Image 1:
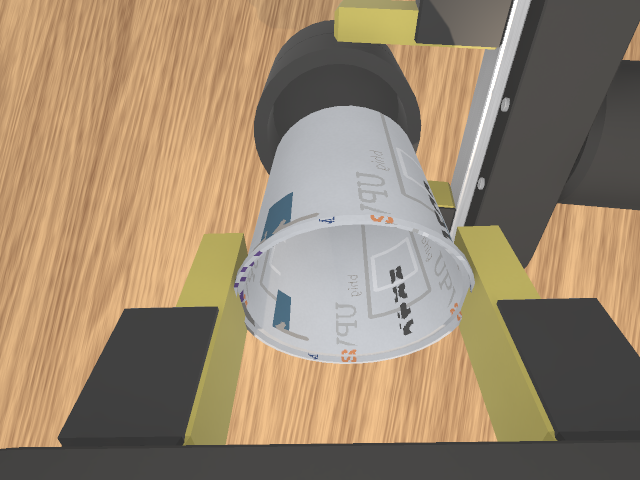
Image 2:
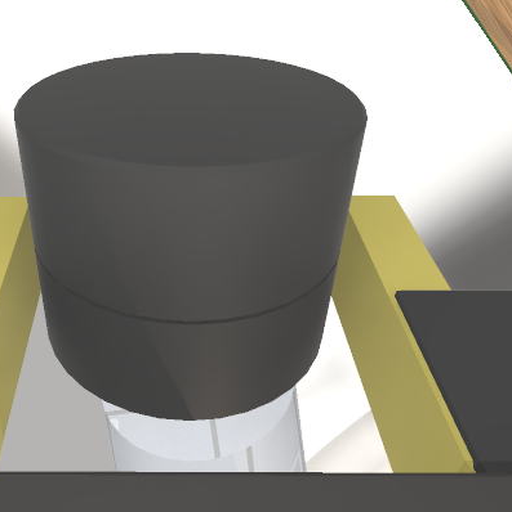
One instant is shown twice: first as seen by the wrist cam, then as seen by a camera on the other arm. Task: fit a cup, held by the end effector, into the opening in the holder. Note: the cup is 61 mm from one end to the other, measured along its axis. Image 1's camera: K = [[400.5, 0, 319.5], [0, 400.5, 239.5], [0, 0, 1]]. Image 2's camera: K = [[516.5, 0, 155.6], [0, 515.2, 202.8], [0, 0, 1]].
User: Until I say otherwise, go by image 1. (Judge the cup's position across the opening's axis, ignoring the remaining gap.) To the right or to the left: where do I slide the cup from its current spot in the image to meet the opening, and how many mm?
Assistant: To the left, 2 mm
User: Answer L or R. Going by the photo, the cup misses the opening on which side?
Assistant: R
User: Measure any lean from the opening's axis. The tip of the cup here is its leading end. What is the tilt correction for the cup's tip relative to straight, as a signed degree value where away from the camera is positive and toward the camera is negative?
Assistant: +7.8°
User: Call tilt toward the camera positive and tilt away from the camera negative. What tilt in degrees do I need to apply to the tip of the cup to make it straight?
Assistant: -7.8°
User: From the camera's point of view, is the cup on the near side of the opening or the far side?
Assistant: The far side.
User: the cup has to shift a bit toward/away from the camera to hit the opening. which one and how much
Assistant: toward, 4 mm
